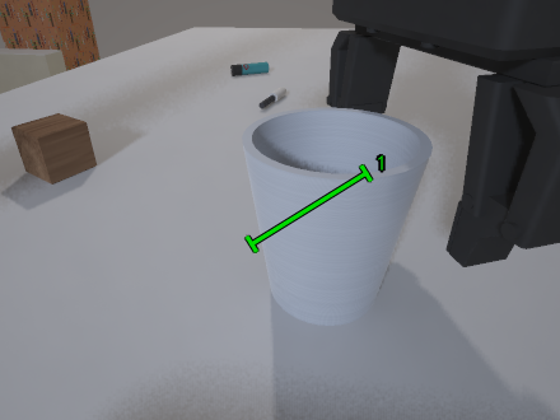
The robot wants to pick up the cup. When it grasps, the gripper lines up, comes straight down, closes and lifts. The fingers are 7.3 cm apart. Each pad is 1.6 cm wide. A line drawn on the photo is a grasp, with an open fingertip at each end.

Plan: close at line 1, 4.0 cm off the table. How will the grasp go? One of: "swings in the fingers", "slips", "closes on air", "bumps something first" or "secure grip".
secure grip
